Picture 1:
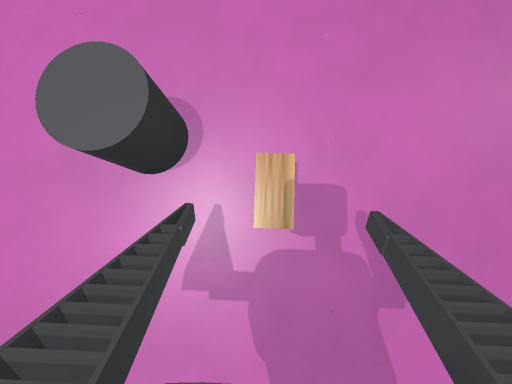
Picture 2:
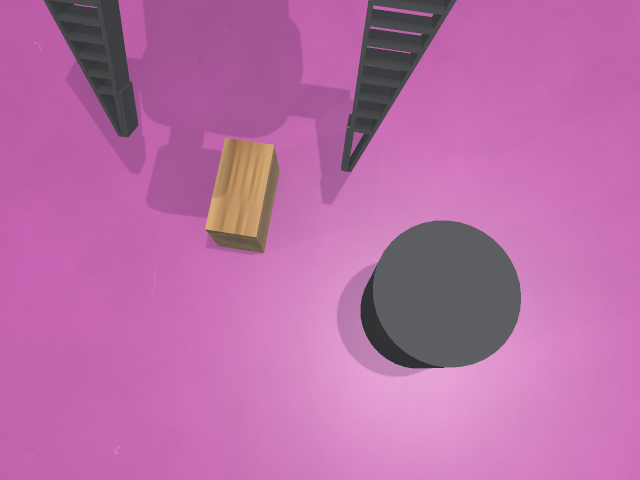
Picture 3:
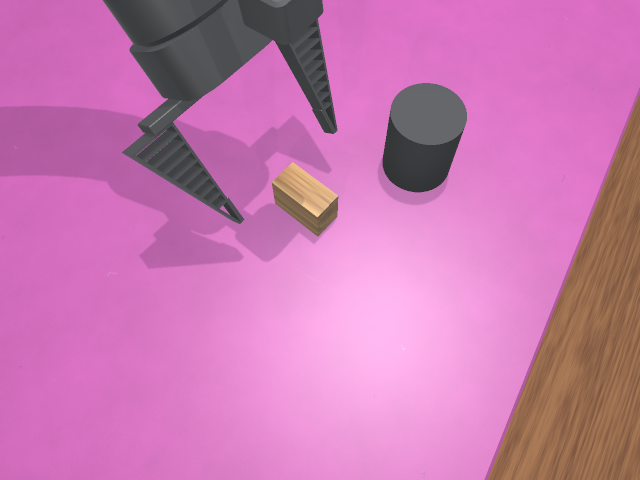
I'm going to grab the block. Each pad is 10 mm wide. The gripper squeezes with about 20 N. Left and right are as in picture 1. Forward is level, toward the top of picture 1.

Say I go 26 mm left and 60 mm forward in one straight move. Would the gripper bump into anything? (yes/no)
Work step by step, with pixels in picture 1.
Path of the gripper's tip: (280, 215) to (228, 95)
Height above the table: 36 mm to 36 mm
After 36 mm, a finger hits the plastic cylinder at (150, 138).
Answer: yes
